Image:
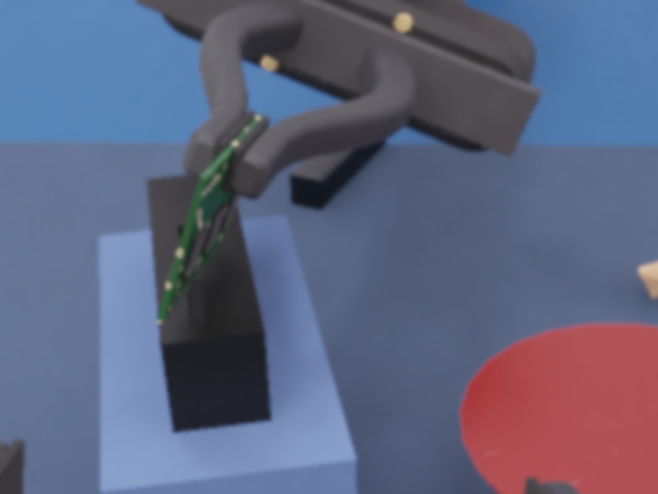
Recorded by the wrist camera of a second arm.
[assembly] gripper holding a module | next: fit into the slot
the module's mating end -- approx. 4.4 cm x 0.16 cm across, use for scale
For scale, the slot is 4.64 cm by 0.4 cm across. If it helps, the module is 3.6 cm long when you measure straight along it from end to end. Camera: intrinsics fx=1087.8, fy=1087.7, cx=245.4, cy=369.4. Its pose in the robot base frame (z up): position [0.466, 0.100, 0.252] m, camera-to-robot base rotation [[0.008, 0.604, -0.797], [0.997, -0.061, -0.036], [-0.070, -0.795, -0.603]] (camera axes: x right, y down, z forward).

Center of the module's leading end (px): (191, 281)
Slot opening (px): (191, 271)
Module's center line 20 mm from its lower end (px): (214, 208)
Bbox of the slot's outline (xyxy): [177, 224, 207, 325]
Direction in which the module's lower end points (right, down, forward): [-0.29, 0.78, 0.56]
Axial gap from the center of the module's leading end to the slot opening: 5 mm
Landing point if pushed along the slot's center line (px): (193, 297)

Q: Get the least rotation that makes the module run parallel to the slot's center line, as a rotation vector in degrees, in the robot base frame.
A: [21, 1, 0]

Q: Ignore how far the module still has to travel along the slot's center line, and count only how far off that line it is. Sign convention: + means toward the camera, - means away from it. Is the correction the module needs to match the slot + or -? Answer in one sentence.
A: The correction is -.

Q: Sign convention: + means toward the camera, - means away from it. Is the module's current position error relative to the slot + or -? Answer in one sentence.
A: The error is +.

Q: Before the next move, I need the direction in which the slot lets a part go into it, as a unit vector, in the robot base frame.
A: [0.00, 0.00, -1.00]

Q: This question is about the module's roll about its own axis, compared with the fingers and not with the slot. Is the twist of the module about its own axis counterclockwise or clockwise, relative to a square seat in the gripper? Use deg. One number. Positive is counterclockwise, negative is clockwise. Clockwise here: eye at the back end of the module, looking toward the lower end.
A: 0

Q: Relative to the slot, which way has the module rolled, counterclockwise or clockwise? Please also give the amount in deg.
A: 24° clockwise

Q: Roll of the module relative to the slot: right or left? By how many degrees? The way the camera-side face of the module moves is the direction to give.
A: 24° left

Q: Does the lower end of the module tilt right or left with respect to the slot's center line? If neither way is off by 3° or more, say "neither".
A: Left

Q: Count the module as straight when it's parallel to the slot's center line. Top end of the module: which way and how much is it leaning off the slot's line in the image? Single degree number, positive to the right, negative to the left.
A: 21°

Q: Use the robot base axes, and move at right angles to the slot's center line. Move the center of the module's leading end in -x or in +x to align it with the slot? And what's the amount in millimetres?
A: 12 mm -x
